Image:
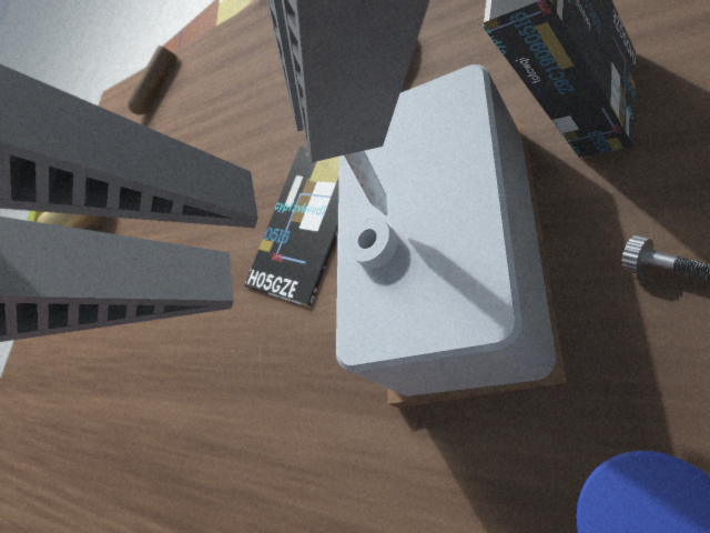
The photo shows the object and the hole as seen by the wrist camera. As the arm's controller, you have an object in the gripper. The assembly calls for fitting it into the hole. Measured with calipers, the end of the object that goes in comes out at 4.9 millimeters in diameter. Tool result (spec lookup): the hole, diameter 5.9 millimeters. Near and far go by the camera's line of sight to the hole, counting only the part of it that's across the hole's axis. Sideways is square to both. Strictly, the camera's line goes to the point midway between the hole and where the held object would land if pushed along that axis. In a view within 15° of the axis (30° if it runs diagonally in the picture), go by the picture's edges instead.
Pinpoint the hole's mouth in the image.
[367, 238]
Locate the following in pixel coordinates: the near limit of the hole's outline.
[373, 244]
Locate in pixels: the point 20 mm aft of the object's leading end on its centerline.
[360, 165]
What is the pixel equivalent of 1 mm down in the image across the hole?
3.7
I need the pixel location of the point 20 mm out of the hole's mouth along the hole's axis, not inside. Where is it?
[327, 205]
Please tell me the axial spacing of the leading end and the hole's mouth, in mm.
0.2 mm
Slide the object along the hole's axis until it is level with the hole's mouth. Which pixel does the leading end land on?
[386, 215]
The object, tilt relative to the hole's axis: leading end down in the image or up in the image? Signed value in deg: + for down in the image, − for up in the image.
13
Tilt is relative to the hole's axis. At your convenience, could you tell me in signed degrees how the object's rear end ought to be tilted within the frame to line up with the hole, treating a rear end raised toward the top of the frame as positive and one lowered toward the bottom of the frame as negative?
-13°
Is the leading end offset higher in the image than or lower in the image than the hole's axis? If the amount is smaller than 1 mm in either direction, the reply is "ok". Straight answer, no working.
Higher
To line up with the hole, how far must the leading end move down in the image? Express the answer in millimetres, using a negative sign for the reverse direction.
8.4
